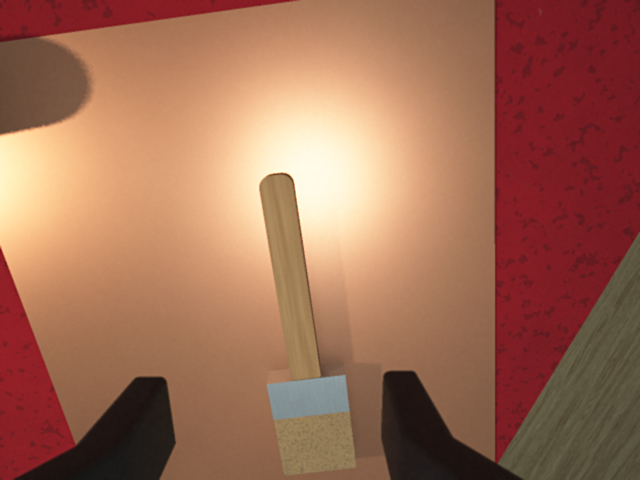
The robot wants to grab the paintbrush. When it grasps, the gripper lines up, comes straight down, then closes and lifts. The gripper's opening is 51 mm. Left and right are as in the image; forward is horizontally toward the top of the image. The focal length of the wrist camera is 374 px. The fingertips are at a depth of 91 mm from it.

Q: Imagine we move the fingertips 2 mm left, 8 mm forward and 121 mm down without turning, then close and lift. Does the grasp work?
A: Yes.
